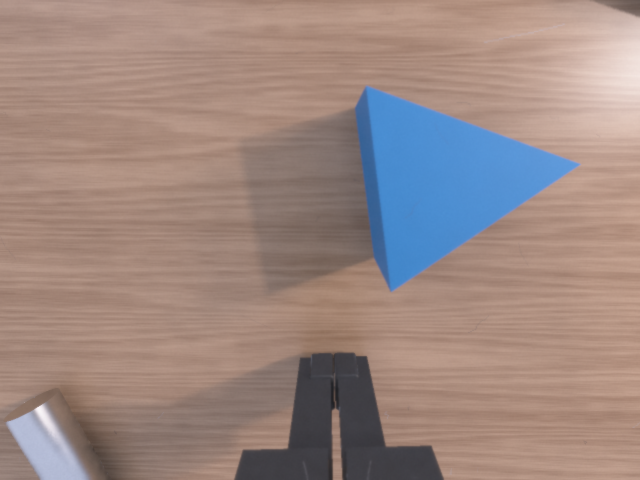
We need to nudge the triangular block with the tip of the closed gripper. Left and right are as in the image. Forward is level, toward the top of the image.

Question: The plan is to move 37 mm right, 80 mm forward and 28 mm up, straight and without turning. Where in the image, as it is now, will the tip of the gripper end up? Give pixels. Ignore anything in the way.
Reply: (455, 182)

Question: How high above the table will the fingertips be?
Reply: 32 mm

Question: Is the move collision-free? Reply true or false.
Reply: false

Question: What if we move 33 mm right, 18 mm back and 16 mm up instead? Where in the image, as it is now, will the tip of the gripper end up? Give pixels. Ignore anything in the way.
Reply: (418, 432)

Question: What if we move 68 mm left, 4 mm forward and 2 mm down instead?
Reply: (176, 355)

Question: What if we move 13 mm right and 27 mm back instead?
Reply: (363, 424)
